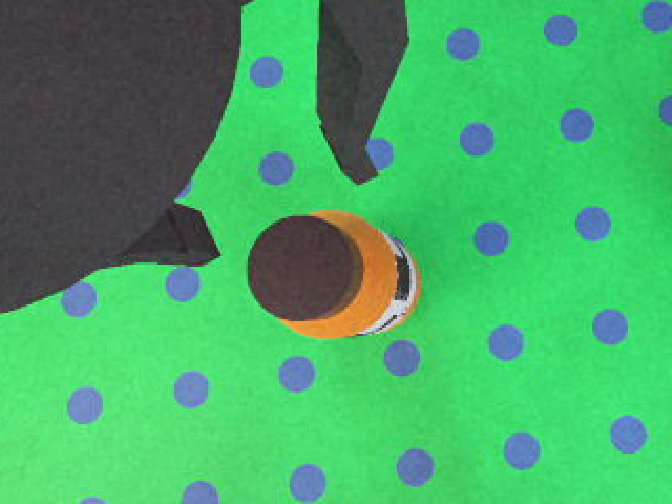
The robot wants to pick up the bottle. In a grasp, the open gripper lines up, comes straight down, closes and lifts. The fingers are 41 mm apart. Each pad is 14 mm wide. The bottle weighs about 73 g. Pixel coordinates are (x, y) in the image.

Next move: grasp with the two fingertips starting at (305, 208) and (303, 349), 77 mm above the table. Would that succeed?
Yes.
